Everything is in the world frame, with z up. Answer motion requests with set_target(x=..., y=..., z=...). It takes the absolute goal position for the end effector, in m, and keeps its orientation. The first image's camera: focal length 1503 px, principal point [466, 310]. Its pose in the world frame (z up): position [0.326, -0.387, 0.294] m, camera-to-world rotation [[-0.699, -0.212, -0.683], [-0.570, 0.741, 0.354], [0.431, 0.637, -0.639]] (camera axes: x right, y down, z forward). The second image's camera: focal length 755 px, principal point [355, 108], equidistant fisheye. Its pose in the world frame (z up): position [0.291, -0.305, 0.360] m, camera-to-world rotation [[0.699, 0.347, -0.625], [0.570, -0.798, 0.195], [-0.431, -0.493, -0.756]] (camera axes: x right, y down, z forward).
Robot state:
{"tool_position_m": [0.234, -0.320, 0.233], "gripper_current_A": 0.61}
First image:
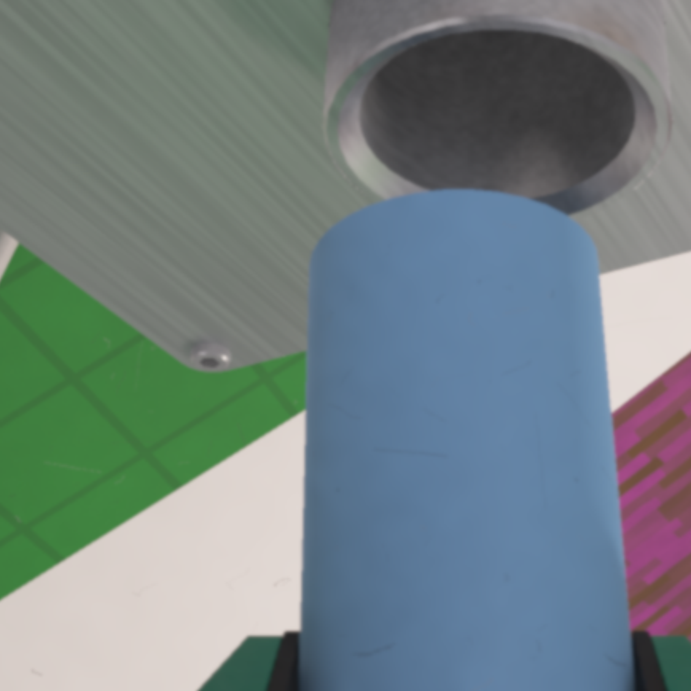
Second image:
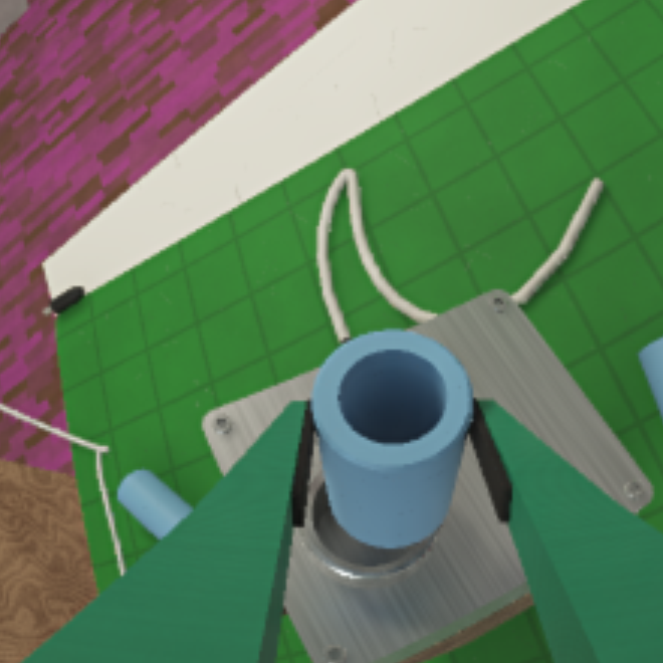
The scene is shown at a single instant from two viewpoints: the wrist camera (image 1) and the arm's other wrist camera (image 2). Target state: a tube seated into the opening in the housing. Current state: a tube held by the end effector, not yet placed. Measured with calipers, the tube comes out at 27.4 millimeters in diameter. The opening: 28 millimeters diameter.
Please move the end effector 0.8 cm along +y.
set_target(x=0.234, y=-0.312, z=0.233)
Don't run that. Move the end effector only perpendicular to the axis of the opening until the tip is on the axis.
set_target(x=0.231, y=-0.322, z=0.235)
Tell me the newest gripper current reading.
0.61 A
